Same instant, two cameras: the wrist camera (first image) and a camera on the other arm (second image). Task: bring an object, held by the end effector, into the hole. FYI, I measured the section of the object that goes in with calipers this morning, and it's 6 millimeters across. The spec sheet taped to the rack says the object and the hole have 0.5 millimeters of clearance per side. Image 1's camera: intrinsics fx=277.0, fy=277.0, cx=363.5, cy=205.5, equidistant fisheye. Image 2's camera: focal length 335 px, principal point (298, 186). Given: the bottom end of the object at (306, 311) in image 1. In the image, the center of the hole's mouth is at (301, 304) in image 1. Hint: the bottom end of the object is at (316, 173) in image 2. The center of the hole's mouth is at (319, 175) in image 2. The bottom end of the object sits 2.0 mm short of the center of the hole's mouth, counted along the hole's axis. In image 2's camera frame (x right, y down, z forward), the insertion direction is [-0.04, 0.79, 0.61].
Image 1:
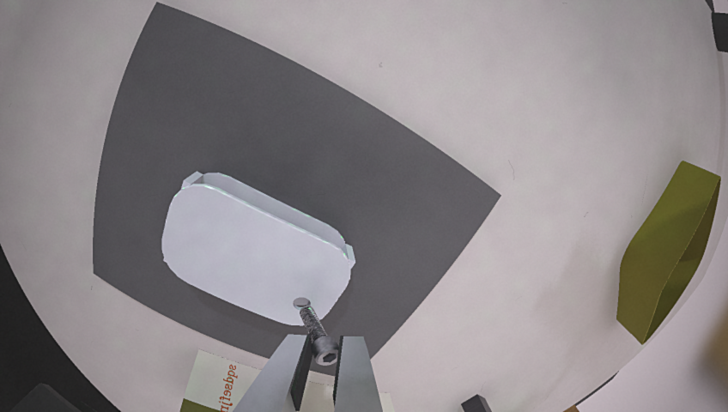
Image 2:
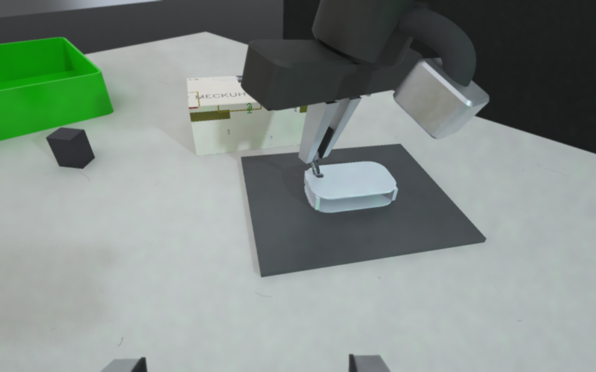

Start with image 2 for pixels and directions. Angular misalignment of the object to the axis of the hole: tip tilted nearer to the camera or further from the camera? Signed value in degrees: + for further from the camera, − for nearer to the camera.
14
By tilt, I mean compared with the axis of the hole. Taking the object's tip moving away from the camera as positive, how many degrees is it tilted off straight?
14°
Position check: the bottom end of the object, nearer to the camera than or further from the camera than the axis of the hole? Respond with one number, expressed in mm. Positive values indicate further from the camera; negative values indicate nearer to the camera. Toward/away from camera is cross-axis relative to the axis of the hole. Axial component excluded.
0
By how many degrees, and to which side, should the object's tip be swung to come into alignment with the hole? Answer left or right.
12 degrees, left
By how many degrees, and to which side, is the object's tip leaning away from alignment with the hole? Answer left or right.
12 degrees, right
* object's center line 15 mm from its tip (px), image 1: (319, 337)
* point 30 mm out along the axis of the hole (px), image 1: (300, 366)
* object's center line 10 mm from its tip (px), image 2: (314, 164)
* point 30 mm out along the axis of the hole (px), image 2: (322, 143)
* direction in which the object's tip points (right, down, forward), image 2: [0.18, 0.63, 0.76]
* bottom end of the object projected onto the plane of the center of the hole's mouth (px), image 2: (316, 175)
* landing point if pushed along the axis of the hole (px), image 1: (306, 307)
